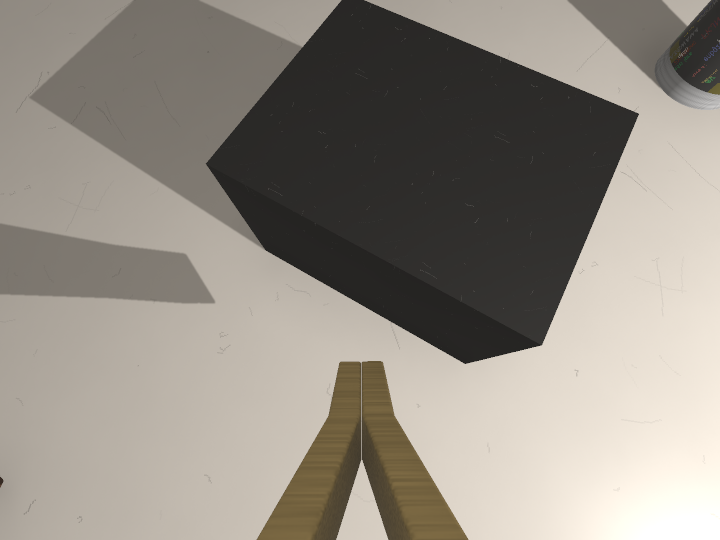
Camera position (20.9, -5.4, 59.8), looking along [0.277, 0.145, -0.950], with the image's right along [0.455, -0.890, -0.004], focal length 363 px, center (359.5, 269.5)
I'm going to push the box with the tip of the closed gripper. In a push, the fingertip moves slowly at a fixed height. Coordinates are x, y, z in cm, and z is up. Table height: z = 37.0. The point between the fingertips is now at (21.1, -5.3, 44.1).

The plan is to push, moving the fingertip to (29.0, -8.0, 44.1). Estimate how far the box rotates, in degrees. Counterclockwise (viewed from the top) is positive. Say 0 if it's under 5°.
25

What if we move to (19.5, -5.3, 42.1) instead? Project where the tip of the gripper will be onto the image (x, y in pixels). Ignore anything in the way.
(344, 417)

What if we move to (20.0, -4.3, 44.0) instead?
(328, 398)

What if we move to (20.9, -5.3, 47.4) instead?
(358, 386)

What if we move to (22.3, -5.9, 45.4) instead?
(389, 363)

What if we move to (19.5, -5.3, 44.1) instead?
(342, 421)

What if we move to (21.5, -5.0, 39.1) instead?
(359, 376)

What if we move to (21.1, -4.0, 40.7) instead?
(339, 372)

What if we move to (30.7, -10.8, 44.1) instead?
(560, 247)
